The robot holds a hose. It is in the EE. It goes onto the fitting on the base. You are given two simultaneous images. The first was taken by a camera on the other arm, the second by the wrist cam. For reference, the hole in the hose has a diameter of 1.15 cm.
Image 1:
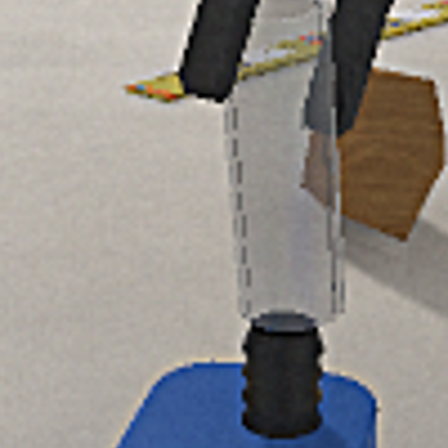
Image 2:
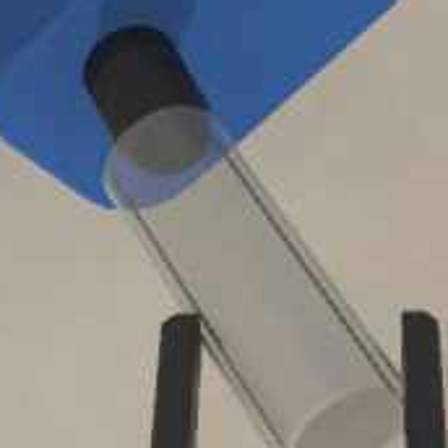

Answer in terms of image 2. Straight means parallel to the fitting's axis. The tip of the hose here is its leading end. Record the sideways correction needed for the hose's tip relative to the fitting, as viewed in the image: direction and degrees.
Right, 4°
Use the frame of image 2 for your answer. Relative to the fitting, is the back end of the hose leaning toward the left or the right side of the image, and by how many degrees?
Toward the right side, 4 degrees
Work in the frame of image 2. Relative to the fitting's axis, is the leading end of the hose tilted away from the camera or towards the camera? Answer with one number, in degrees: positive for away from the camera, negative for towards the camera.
-3
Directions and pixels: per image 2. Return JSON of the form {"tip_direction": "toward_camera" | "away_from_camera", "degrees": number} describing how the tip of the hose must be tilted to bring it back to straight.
{"tip_direction": "away_from_camera", "degrees": 3}
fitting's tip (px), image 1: [283, 324]
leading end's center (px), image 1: [292, 309]
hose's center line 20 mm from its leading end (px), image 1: [283, 168]
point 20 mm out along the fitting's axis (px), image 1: [286, 182]
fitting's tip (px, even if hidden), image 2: [172, 143]
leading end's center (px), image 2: [163, 158]
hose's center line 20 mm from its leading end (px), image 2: [246, 281]
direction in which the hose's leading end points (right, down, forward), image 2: [-0.48, -0.63, 0.61]
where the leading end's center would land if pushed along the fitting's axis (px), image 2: [157, 148]
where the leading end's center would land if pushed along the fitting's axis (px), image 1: [292, 321]
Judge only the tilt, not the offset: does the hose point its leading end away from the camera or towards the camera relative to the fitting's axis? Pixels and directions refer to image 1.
away
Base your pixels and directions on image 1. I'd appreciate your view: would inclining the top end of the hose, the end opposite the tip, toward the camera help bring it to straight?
No
